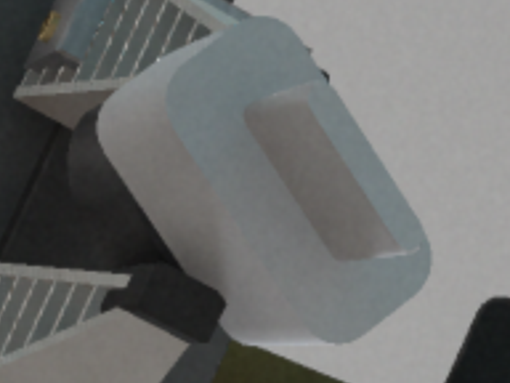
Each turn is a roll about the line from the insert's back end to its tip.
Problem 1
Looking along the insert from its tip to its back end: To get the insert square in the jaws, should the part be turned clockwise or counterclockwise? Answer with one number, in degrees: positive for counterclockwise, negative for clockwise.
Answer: 28

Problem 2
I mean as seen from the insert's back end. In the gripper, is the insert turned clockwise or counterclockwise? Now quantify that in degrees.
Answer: Counterclockwise, 28°

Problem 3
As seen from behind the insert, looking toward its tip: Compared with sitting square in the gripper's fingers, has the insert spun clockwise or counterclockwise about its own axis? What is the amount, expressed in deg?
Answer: Counterclockwise, 28°
